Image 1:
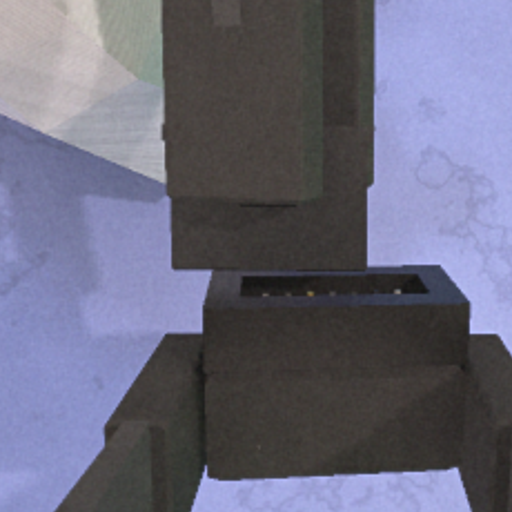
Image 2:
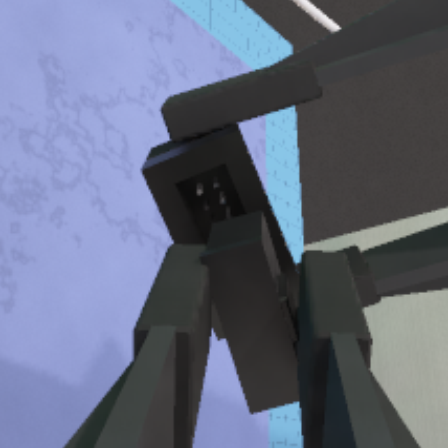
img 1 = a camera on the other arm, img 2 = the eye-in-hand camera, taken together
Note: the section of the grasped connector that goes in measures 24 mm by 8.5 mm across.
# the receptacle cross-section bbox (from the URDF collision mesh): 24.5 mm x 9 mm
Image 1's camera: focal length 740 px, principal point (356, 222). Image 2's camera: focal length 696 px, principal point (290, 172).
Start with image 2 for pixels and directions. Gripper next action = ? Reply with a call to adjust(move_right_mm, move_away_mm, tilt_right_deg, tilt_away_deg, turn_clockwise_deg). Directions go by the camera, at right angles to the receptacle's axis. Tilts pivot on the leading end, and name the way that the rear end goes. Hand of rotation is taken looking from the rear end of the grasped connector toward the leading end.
adjust(-3.8, -7.3, 5, -1, -6)
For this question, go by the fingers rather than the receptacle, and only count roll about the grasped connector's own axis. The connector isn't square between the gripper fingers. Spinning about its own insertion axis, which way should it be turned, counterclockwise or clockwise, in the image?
clockwise
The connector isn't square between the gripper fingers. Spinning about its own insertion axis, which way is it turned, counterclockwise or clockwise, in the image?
counterclockwise
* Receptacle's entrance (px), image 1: (333, 284)
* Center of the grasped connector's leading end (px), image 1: (272, 265)
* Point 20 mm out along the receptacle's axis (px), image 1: (334, 134)
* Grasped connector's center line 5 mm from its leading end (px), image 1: (272, 226)
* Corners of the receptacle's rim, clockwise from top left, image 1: (241, 276), (417, 273), (430, 293), (239, 297)
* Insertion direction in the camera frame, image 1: [-0.02, 0.98, 0.22]
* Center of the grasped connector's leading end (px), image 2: (257, 282)
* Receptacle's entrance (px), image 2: (228, 238)
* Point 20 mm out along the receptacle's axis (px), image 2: (232, 279)
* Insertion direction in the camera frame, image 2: [-0.12, -0.20, 0.97]
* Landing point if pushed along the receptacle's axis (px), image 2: (256, 275)
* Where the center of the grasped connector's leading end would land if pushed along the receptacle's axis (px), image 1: (273, 290)
